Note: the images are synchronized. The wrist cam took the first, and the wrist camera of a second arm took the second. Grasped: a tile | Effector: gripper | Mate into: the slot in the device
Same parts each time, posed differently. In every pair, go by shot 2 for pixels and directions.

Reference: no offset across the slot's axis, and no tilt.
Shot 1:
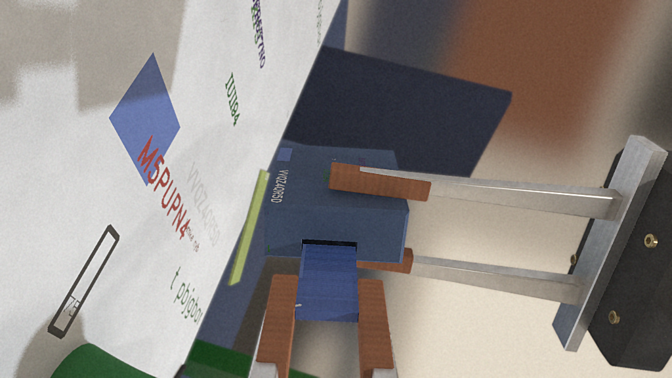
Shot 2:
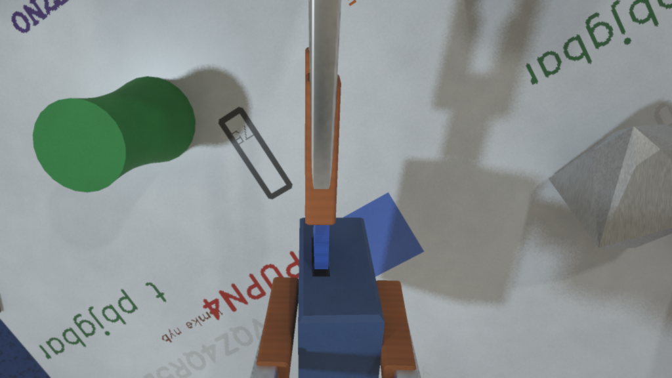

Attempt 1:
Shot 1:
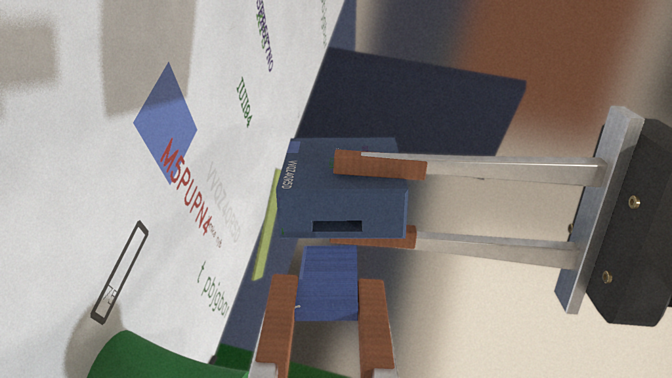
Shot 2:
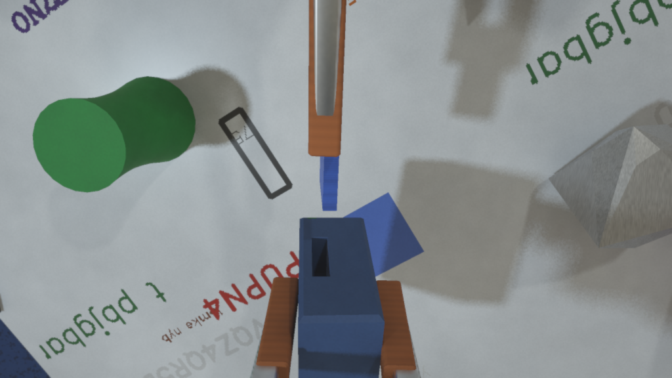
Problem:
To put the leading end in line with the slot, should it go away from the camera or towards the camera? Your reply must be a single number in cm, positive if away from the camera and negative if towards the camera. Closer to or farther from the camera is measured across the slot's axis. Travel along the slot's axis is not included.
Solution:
-0.2

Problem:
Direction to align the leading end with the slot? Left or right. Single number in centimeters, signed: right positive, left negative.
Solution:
-0.2

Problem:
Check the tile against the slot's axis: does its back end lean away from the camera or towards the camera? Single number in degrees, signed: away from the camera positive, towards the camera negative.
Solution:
1

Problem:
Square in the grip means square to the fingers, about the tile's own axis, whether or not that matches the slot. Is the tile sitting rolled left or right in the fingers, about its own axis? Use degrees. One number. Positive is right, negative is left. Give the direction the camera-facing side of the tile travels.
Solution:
5

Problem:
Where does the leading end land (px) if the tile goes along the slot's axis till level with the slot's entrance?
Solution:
(325, 251)

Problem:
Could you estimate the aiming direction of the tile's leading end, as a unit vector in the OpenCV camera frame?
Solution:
[-0.04, 0.89, 0.46]

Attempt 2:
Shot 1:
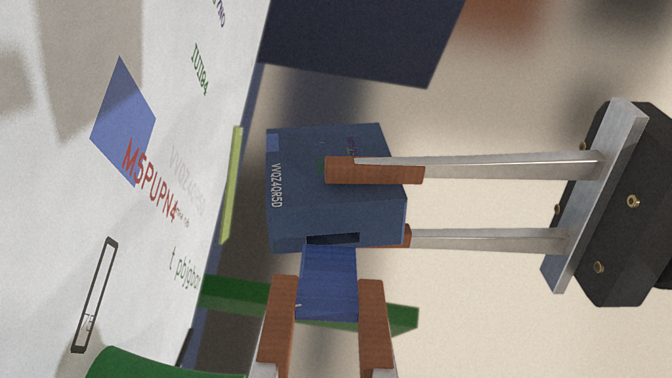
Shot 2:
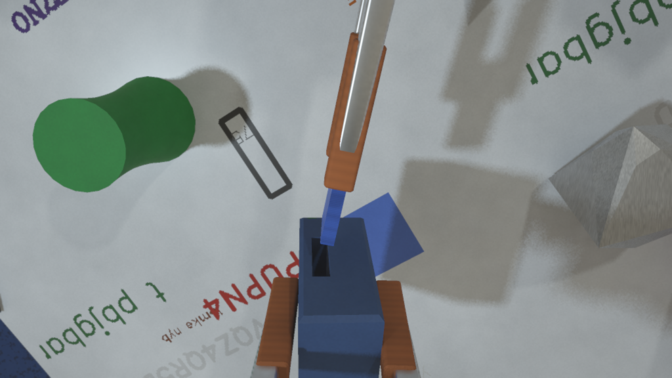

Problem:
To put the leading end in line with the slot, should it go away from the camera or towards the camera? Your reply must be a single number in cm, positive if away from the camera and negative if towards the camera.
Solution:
-0.2

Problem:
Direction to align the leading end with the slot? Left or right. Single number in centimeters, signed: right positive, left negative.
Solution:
-0.2

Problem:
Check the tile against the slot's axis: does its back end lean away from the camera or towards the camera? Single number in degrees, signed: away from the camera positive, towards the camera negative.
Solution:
7

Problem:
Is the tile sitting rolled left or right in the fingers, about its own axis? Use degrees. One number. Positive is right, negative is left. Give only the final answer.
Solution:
0

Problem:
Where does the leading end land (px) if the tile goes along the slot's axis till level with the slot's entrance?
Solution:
(326, 251)

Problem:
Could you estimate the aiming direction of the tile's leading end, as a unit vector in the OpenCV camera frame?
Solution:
[-0.20, 0.92, 0.35]

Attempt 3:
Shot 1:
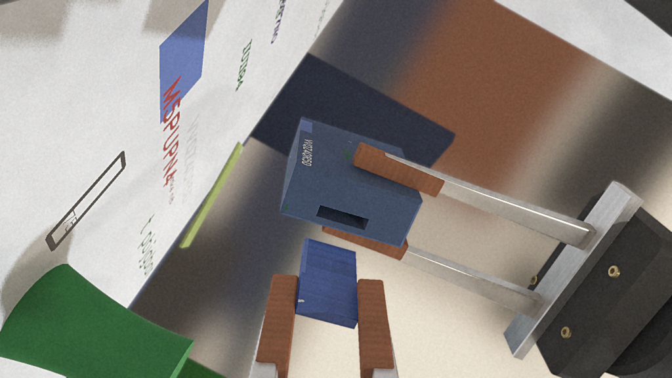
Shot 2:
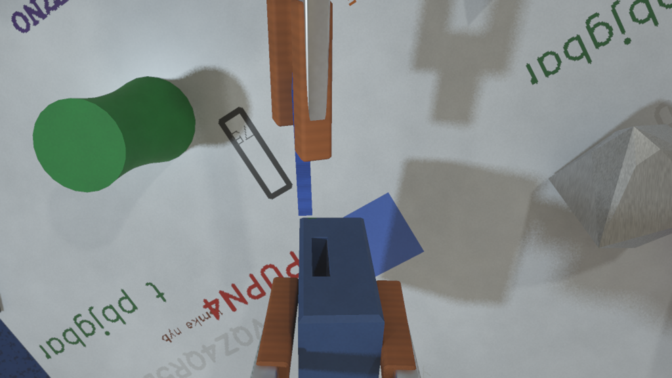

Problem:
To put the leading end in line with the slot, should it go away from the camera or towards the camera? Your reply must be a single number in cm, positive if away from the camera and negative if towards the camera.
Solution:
-0.4

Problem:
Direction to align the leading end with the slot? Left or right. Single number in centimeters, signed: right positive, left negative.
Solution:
0.5

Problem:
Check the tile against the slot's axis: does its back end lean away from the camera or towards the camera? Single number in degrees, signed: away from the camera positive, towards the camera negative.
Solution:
1

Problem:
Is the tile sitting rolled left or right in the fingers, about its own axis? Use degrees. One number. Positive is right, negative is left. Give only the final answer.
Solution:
-15

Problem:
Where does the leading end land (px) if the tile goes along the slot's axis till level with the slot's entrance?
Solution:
(304, 247)

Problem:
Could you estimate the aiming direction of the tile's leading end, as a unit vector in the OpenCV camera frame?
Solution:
[0.01, 0.89, 0.45]

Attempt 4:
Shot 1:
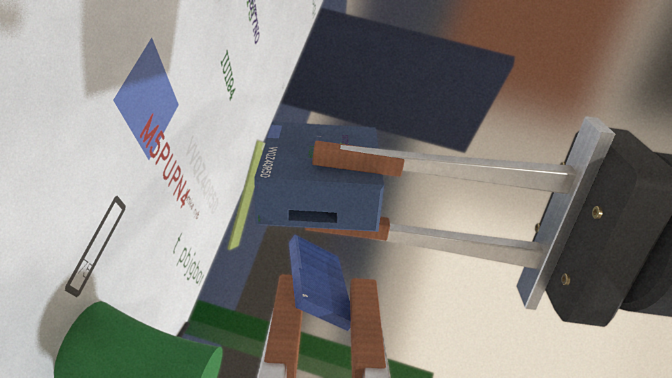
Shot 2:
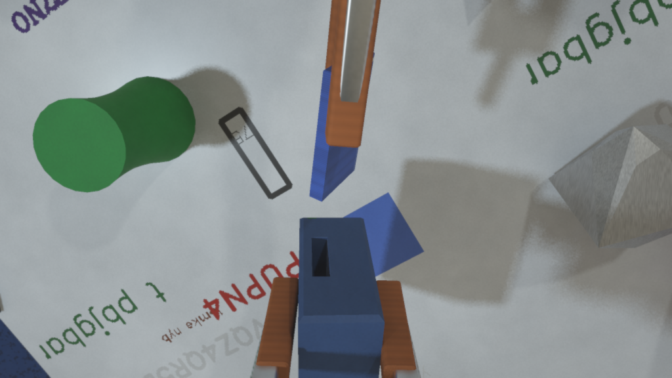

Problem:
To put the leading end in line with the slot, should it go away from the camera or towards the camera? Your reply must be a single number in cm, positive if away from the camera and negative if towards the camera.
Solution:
0.1

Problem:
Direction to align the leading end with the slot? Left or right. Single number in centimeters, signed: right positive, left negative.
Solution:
-0.3

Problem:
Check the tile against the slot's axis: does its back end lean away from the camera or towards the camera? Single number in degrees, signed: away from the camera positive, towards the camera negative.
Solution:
-8

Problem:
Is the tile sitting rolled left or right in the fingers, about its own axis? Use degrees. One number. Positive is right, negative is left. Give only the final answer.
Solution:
-32

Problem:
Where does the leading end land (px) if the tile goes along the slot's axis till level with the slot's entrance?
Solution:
(330, 258)

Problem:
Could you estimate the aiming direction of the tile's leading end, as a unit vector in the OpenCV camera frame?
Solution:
[-0.12, 0.80, 0.59]

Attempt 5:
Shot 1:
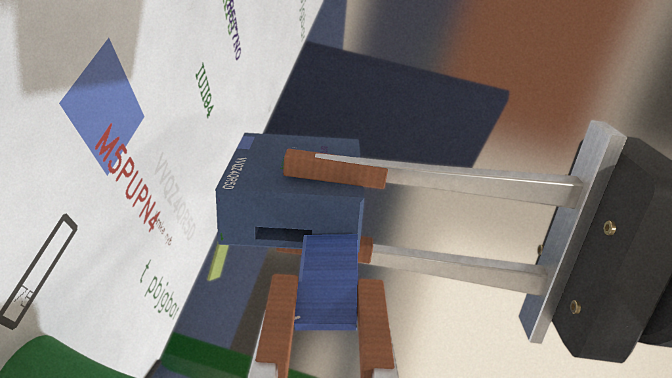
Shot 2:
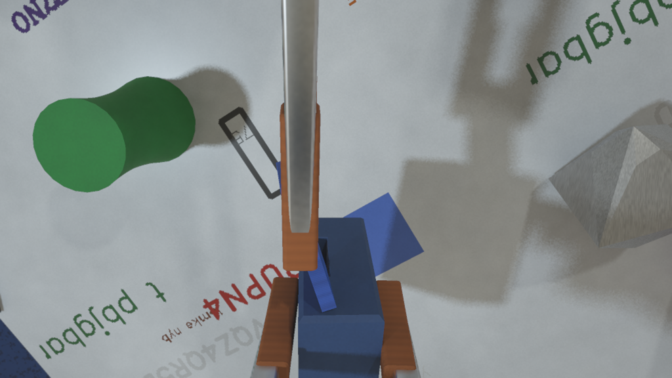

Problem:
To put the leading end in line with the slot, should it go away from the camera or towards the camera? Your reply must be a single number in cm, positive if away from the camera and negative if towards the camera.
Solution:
1.7

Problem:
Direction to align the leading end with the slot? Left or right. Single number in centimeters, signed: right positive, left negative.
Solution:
-0.1

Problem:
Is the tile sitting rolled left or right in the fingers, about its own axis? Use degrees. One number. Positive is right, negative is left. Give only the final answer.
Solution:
7

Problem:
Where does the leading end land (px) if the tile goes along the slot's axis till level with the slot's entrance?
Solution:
(324, 291)

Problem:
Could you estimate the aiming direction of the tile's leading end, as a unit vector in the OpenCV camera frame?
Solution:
[0.25, 0.85, 0.46]
